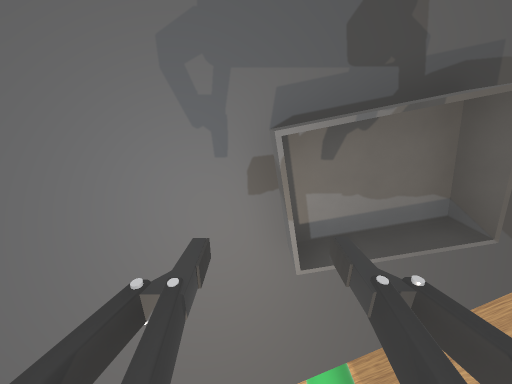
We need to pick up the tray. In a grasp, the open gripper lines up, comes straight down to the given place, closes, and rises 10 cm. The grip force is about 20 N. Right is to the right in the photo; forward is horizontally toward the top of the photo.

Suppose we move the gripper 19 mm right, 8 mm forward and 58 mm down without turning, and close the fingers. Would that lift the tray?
Yes.

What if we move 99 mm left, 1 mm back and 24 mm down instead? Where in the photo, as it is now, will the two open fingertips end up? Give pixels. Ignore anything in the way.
(80, 230) and (183, 229)

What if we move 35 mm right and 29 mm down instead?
(264, 224) and (361, 223)

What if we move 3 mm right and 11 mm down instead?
(219, 237) and (328, 236)

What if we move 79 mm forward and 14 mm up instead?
(189, 107) and (365, 107)
